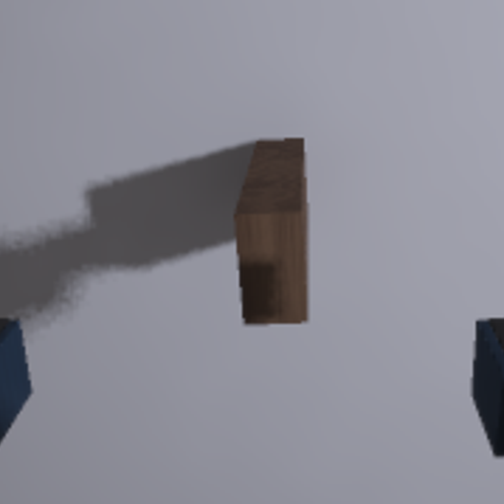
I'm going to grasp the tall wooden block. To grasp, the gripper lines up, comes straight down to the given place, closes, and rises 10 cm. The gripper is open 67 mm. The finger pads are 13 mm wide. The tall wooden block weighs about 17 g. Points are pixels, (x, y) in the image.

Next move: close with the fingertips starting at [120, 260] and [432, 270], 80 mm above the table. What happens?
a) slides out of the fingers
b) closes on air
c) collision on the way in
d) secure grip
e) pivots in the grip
b
